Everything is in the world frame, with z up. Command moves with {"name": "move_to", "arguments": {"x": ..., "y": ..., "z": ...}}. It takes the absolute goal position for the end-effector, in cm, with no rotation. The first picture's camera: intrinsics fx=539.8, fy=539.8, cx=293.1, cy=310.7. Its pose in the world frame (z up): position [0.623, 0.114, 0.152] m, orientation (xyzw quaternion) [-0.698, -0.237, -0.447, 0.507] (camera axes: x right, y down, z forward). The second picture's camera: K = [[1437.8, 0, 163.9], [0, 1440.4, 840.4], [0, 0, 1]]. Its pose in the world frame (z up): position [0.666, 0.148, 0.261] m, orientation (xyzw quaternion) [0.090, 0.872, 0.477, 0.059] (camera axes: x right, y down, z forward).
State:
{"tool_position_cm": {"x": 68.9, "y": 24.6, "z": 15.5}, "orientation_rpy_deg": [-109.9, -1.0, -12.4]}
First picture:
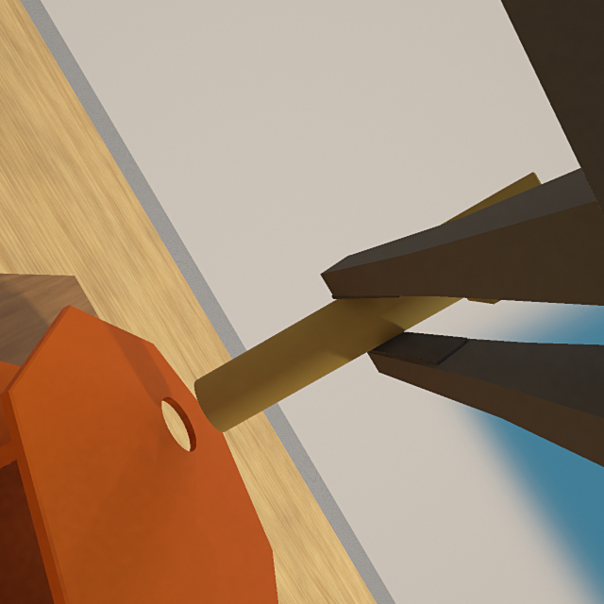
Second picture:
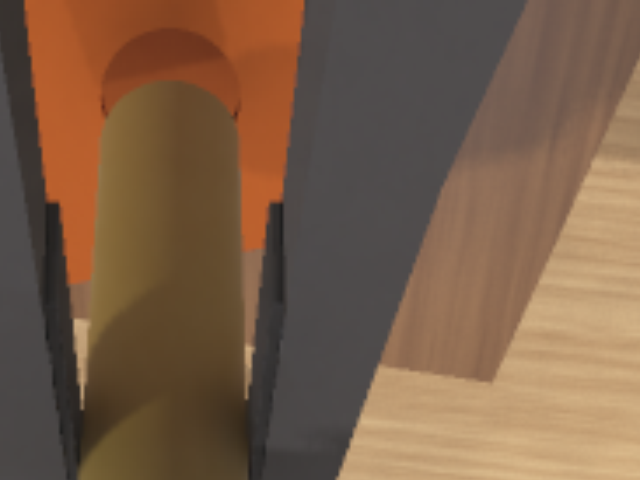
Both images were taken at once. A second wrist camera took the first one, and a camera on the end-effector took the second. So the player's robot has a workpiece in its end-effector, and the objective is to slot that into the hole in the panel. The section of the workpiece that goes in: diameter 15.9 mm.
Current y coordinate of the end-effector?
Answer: 24.6

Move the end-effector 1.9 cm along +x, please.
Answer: {"name": "move_to", "arguments": {"x": 70.8, "y": 24.6, "z": 15.5}}
